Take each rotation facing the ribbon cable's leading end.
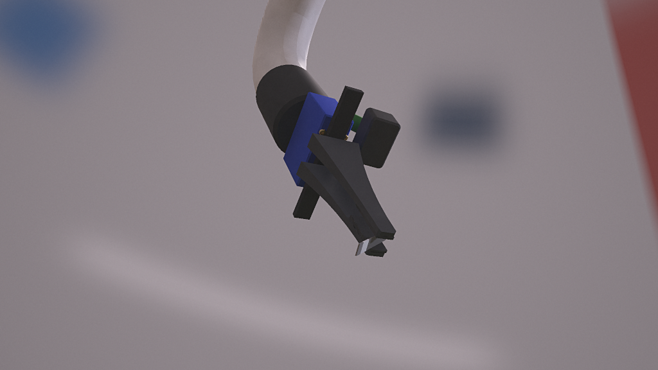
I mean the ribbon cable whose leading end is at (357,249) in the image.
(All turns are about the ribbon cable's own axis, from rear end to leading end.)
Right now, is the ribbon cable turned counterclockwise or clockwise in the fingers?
Counterclockwise

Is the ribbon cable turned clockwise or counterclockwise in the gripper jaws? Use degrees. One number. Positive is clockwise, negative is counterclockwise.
-9
